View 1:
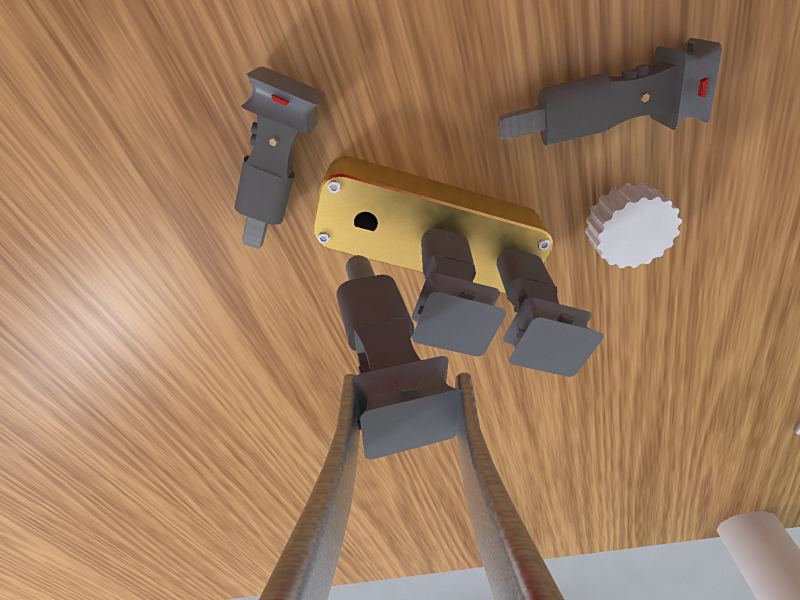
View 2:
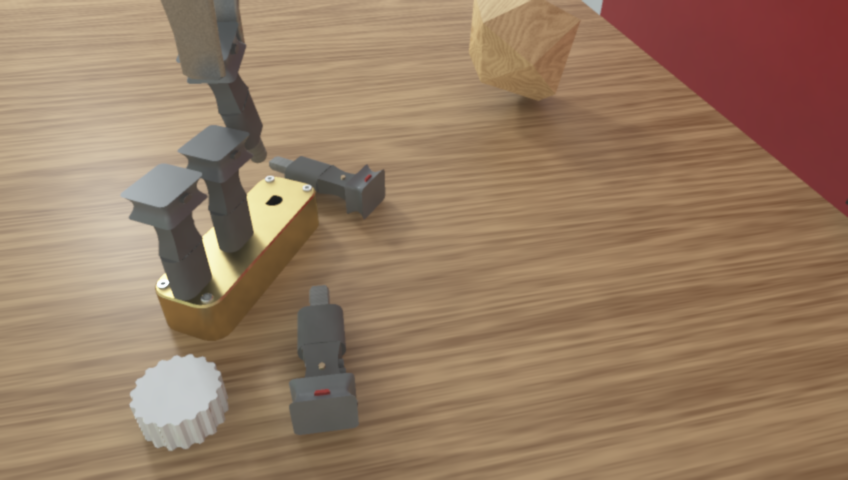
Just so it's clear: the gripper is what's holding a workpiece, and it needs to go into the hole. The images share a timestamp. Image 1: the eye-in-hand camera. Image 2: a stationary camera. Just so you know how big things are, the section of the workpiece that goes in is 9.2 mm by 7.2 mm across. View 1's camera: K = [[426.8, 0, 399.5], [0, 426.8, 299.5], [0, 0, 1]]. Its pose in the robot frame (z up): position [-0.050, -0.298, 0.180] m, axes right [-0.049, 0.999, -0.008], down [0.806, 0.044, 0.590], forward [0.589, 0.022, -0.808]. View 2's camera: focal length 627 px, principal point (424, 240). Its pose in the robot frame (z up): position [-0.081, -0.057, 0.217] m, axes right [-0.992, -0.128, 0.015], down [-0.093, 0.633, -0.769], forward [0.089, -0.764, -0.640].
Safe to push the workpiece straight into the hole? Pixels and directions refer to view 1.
Not yet. Tilt the workpiece's tail end 17° left, pivoting on its tip. Roll it 17° clockwise, as seen from its tail end. Move the workpiece 0.7 mm right and 4.4 mm closer to the camera. Then guide it straight in.
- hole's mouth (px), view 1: (365, 222)
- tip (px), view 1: (357, 263)
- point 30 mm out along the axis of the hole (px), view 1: (359, 260)
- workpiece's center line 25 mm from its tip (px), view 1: (372, 307)
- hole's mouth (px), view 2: (273, 200)
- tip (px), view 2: (259, 157)
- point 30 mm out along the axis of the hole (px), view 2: (265, 151)
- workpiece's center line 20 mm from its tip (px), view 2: (246, 129)
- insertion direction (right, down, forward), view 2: [-0.01, 0.77, 0.64]
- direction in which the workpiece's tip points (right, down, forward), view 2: [0.08, 0.56, 0.82]
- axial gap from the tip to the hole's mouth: 25.0 mm
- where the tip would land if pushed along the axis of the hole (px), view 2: (266, 198)
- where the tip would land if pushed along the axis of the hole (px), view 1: (362, 232)
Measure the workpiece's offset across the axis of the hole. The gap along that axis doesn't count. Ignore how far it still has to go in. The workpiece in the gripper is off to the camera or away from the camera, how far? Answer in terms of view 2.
Away from the camera, 3.0 mm.
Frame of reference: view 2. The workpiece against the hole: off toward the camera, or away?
away
